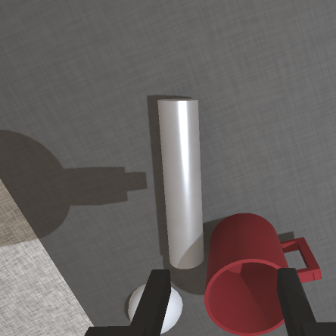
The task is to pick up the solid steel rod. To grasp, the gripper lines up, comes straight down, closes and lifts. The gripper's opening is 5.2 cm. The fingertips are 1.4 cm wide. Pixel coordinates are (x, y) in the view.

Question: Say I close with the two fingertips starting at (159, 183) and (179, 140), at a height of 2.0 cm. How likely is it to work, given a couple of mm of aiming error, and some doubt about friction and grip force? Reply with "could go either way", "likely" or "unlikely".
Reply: unlikely
